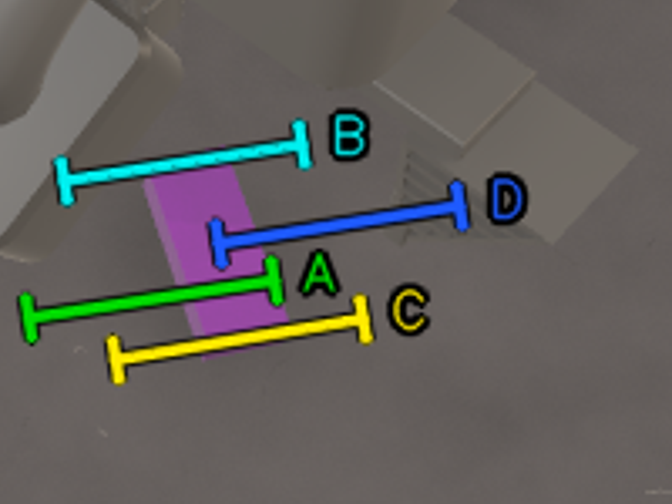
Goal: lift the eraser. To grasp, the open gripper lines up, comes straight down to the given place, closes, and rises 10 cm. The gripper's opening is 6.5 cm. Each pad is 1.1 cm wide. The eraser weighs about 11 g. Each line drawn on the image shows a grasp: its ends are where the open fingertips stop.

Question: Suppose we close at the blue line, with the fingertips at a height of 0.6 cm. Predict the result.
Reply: A finger hits the eraser on the way in.
